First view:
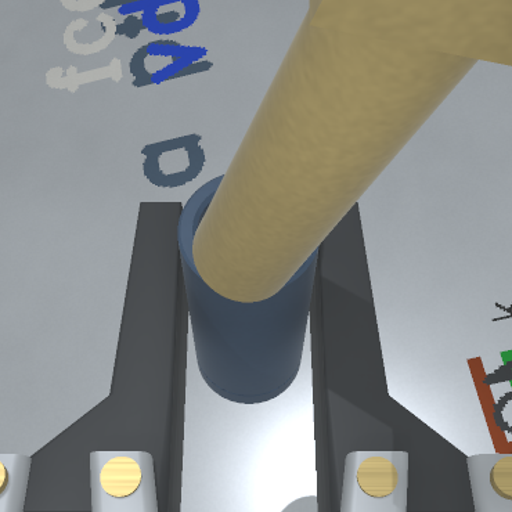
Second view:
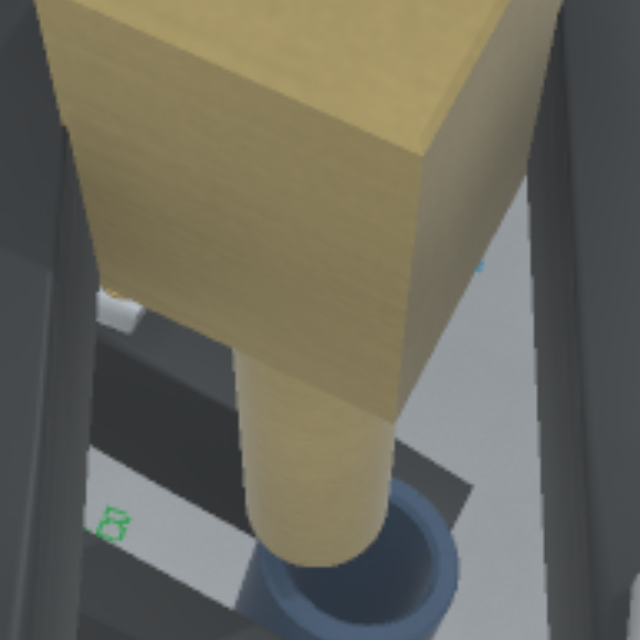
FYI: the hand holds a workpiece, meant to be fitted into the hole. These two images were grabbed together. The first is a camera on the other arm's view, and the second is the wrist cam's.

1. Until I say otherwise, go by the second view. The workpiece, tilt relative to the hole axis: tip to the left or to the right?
right

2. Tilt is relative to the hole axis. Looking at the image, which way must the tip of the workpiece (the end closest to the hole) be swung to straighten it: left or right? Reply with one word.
left

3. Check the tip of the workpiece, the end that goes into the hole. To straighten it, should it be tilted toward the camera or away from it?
Toward the camera

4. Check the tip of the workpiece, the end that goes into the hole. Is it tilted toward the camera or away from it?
Away from it

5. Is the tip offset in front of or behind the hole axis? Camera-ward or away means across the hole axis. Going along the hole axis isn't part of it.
behind

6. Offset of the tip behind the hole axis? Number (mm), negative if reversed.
1.3
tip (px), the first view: (243, 253)
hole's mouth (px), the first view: (249, 228)
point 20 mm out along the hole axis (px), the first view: (249, 134)
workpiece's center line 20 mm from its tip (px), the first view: (294, 176)
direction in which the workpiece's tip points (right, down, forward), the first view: [-0.26, 0.35, 0.90]
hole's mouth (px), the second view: (360, 553)
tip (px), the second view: (317, 499)
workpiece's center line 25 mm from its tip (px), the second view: (318, 392)
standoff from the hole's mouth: 3.6 mm
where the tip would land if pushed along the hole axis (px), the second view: (309, 519)
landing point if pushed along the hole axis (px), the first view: (243, 267)
